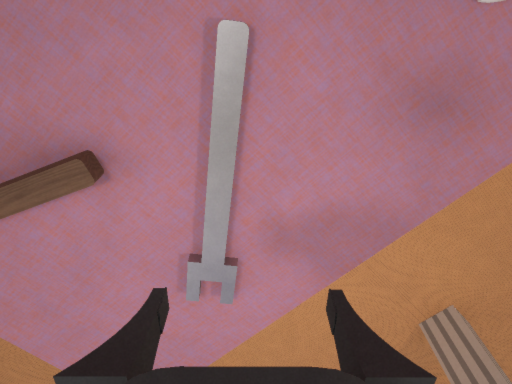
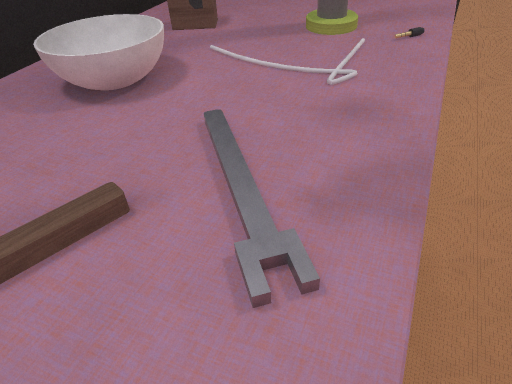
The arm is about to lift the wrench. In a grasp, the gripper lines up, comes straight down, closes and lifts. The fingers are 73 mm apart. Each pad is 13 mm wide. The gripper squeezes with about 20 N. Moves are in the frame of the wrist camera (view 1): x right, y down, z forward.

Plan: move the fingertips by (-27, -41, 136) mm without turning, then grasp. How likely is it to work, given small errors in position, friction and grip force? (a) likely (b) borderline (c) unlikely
b
